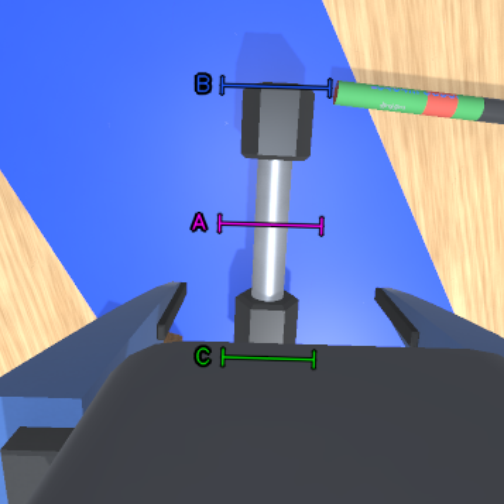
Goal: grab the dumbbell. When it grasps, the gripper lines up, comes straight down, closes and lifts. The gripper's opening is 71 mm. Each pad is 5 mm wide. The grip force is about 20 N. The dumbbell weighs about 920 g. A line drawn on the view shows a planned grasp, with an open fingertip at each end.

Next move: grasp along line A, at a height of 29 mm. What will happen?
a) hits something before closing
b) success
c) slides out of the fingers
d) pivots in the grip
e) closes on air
c
